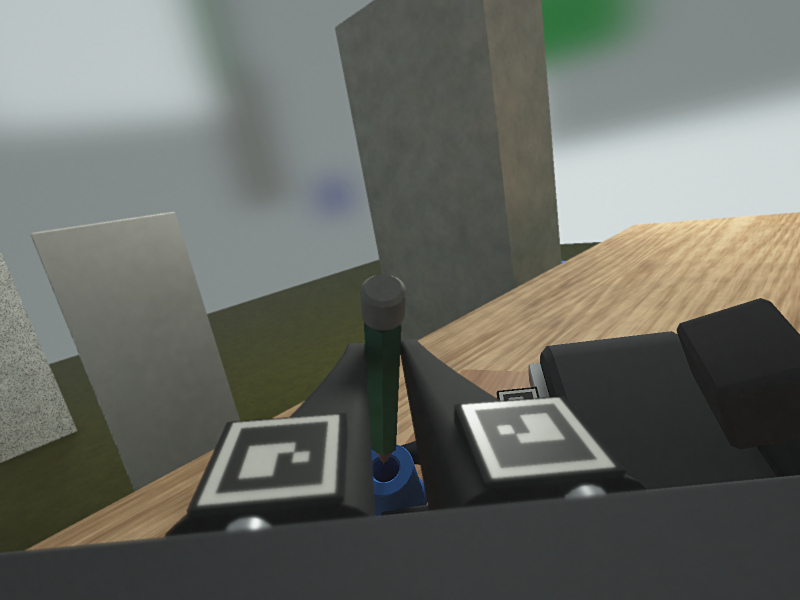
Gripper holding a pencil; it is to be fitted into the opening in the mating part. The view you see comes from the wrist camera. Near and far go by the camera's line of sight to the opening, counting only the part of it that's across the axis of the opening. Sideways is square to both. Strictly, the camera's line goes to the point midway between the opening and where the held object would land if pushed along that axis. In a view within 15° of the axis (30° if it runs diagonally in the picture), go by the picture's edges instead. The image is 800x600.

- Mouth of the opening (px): (384, 468)
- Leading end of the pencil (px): (384, 463)
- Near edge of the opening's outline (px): (389, 479)
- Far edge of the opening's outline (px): (380, 457)
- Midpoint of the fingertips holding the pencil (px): (382, 348)
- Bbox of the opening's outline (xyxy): [371, 455, 398, 481]
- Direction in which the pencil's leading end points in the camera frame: [-0.02, 0.66, 0.75]
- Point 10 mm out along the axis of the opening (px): (379, 454)
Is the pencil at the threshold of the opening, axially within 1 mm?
Yes
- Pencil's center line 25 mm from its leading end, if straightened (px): (368, 425)
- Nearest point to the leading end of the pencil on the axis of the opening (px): (384, 467)
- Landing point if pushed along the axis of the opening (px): (384, 464)
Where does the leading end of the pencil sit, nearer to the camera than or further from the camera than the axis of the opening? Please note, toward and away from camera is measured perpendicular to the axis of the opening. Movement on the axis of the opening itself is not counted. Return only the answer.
Further
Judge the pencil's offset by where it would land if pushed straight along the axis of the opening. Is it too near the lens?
No
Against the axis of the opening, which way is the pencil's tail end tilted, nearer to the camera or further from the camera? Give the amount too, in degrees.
Nearer, 14°
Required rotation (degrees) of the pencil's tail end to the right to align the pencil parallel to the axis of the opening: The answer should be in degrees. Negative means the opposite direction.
-8
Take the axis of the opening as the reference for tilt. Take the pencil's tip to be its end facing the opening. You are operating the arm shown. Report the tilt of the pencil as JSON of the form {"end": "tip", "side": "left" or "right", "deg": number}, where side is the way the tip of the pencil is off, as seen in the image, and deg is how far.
{"end": "tip", "side": "left", "deg": 8}
